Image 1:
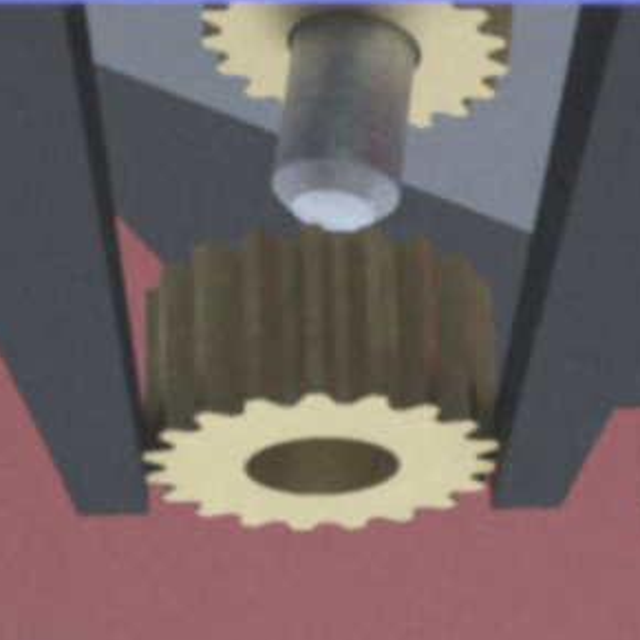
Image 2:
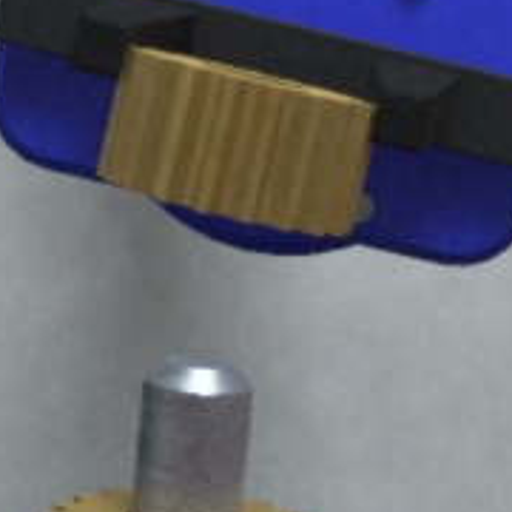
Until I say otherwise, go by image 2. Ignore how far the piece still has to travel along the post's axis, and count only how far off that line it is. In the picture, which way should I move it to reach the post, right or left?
left

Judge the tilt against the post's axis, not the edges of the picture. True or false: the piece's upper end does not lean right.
false

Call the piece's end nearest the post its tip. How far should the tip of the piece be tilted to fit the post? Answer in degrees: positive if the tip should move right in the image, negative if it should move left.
+8°

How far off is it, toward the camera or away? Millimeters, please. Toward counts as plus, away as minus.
-12.1 mm
